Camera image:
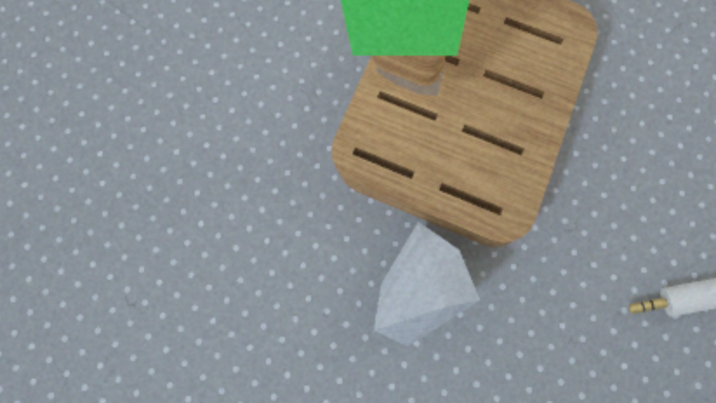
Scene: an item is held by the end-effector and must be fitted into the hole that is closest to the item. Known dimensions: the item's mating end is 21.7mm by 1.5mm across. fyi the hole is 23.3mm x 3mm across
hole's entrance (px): (407, 105)
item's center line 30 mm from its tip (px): (408, 61)
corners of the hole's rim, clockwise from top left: (379, 90), (438, 113), (435, 121), (376, 97)
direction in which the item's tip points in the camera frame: [0.00, 0.34, 0.94]

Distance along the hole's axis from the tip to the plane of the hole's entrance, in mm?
Unclear when looking along the axis: about 13 to 41 mm. A look from the side would settle it.
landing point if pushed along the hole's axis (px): (407, 104)
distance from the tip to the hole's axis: 0.6 mm
